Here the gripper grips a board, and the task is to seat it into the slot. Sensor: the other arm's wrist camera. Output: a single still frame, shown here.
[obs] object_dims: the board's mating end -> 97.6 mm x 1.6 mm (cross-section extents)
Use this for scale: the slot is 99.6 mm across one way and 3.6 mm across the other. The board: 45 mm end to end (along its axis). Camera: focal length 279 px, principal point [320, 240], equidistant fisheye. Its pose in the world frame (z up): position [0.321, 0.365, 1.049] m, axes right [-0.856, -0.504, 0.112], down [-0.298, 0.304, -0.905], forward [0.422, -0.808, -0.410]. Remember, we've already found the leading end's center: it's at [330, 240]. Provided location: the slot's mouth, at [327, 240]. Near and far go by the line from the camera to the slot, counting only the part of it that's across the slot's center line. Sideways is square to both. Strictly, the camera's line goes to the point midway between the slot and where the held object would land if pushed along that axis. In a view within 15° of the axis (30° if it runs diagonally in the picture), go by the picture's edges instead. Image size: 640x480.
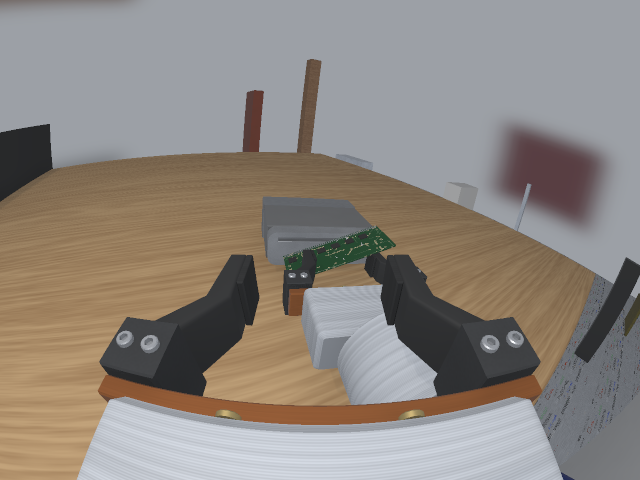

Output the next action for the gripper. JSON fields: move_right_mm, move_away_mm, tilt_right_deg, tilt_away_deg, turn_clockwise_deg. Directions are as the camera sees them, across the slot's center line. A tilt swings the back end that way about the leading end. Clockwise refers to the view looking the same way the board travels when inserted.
{"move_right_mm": -2.6, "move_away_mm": 3.4, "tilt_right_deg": 0, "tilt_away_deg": 0, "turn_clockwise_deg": 21}
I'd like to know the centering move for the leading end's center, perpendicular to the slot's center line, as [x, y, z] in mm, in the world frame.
[0.2, 0.2, -4.2]
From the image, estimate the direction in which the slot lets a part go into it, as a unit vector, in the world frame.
[0.69, -0.73, 0.00]
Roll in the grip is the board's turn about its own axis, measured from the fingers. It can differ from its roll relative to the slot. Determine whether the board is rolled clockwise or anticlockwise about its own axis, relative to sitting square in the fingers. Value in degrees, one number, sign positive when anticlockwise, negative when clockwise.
21
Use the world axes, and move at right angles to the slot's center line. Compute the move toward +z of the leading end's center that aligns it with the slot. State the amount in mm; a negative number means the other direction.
-4.2
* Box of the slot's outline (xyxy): [279, 238, 371, 242]
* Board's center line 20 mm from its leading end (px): [336, 250]
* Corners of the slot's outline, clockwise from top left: [279, 238], [371, 238], [370, 242], [279, 241]
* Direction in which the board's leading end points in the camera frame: [-0.22, -0.43, 0.88]
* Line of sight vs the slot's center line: 29 degrees
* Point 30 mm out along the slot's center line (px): [335, 253]
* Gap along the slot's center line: 10.9 mm
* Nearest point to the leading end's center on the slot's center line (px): [329, 244]
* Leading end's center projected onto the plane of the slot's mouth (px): [327, 236]
